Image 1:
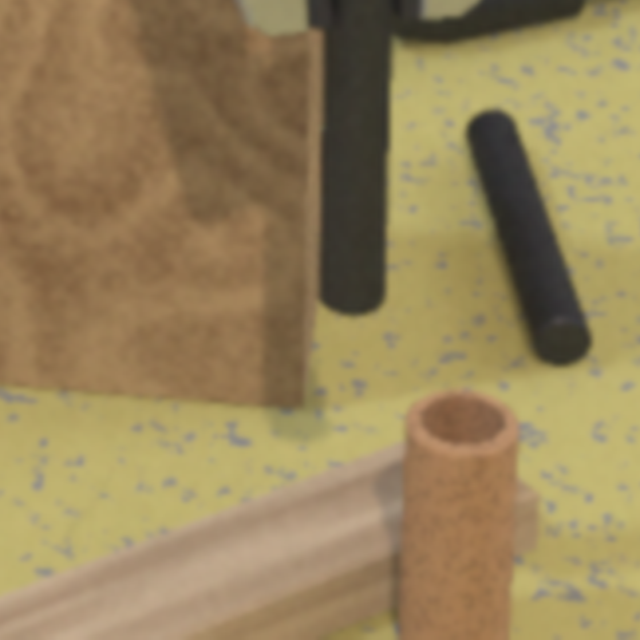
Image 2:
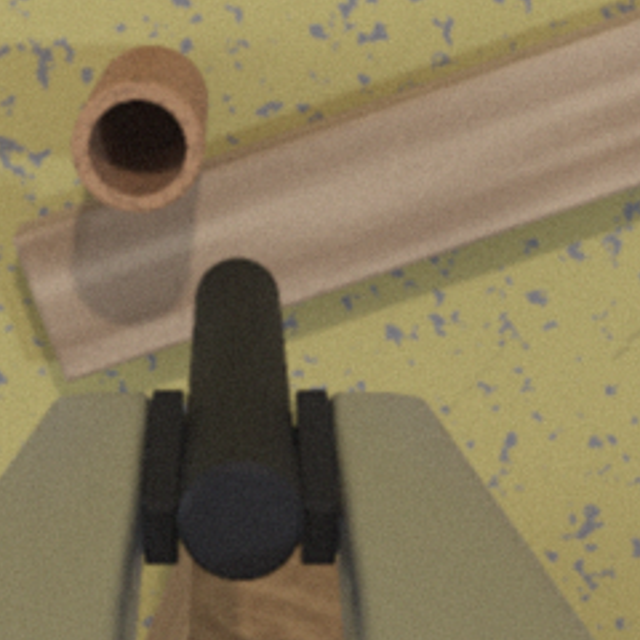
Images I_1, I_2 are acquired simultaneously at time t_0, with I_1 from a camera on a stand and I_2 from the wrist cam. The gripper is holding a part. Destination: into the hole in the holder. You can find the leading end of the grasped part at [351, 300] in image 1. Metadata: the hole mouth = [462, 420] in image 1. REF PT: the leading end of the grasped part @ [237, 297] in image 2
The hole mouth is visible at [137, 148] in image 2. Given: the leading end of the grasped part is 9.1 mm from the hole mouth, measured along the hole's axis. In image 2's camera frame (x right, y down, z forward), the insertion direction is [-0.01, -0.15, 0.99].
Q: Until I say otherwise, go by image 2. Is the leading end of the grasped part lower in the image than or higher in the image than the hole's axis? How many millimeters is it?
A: 11.8 mm lower

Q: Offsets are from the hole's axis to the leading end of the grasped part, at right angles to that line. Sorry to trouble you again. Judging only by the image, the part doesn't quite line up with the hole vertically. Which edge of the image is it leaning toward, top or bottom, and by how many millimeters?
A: Bottom, 11.8 mm

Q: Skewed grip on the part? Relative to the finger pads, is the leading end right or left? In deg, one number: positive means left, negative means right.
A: 0
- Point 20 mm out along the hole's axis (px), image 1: [468, 263]
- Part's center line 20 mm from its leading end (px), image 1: [355, 143]
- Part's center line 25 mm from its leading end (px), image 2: [238, 382]
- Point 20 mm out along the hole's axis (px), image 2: [124, 190]
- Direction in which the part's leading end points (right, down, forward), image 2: [-0.01, -0.15, 0.99]
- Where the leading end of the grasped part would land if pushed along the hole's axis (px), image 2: [237, 272]
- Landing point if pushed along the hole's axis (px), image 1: [350, 369]
